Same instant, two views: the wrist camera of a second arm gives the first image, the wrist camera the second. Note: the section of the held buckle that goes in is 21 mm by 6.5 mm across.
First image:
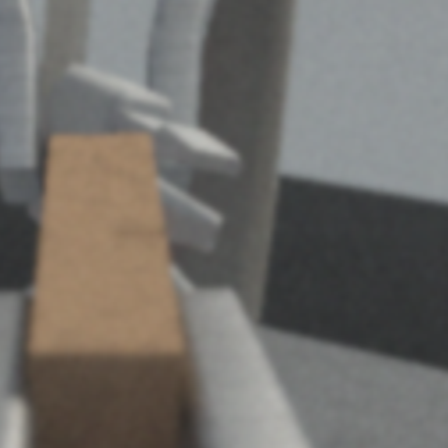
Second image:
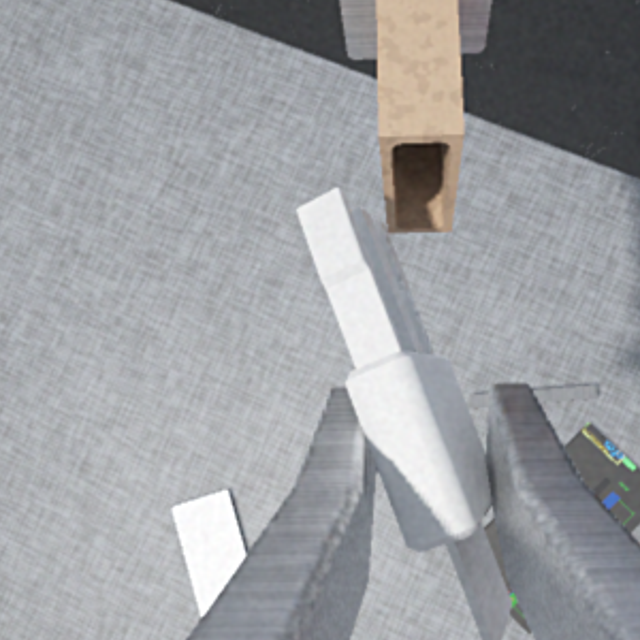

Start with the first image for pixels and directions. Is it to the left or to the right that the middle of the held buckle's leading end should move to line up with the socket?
left
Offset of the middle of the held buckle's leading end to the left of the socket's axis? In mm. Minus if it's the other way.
-10.9
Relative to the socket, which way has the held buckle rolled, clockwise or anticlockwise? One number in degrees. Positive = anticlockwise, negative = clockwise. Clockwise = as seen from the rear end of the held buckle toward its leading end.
18
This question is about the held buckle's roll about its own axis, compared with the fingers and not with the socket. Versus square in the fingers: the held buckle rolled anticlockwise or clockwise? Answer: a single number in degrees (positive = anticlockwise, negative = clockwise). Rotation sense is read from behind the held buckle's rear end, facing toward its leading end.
17
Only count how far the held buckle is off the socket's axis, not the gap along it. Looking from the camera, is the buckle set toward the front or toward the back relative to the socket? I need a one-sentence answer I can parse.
It is set toward the back.
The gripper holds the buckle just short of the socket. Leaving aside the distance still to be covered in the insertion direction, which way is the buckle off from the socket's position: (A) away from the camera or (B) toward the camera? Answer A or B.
A
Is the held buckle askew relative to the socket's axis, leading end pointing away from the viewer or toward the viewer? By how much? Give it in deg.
5 degrees toward
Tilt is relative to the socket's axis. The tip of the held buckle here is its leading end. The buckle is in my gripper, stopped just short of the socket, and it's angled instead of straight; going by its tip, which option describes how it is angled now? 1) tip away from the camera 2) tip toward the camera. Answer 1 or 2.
2
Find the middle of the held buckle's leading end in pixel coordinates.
[195, 231]
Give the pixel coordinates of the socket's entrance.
[100, 238]
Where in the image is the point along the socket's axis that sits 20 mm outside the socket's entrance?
[99, 171]
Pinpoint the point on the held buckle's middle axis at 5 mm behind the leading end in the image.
[177, 219]
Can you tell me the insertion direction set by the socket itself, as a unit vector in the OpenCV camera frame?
[-0.02, 0.49, -0.87]
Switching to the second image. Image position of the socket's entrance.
[420, 191]
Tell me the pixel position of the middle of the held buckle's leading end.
[344, 217]
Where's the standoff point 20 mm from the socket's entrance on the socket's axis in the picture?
[424, 322]
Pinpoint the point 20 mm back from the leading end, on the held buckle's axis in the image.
[393, 344]
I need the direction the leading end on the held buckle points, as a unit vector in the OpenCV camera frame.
[-0.36, -0.93, 0.09]
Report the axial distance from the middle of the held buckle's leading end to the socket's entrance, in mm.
3.4
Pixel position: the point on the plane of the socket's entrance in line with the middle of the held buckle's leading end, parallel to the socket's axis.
[344, 196]
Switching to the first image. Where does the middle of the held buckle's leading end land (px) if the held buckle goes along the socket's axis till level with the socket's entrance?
[197, 244]
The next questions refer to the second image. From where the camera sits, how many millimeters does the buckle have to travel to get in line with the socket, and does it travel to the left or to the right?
11.0 mm, to the right
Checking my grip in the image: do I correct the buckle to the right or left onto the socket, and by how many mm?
Right, 11.0 mm
